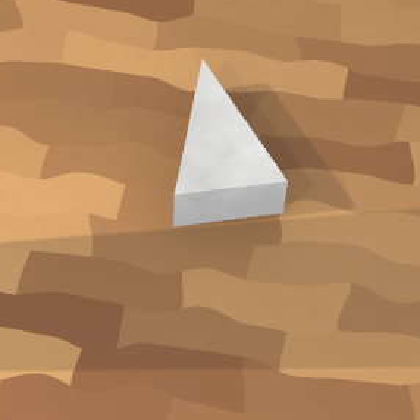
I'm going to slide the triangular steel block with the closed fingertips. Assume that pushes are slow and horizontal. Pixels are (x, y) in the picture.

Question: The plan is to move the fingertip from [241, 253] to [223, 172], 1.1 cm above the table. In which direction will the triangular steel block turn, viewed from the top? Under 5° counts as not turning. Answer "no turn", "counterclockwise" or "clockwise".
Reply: no turn
